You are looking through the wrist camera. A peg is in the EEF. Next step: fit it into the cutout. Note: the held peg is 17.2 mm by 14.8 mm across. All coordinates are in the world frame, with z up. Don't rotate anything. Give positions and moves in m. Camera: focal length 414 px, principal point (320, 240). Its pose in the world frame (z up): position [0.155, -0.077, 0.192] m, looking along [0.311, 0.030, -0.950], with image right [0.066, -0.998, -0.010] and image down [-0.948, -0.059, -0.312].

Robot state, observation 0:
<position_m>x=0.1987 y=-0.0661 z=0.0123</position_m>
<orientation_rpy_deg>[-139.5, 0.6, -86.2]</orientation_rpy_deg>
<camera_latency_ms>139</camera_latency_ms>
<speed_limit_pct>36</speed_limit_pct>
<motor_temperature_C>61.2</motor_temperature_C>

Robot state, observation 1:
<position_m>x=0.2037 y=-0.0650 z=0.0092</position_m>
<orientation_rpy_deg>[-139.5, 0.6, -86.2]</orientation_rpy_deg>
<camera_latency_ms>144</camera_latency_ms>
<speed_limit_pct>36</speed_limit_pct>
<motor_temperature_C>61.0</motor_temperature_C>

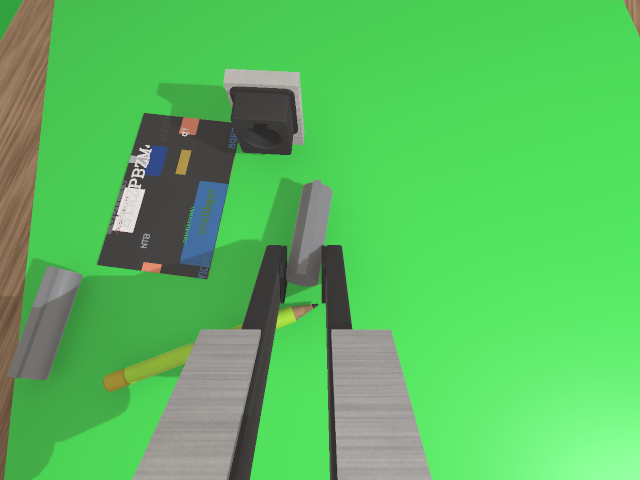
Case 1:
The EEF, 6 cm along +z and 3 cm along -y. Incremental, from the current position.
x=0.0000 y=-0.0300 z=0.0600

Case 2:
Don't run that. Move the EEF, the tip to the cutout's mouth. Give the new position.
x=0.2187 y=-0.0395 z=0.0295
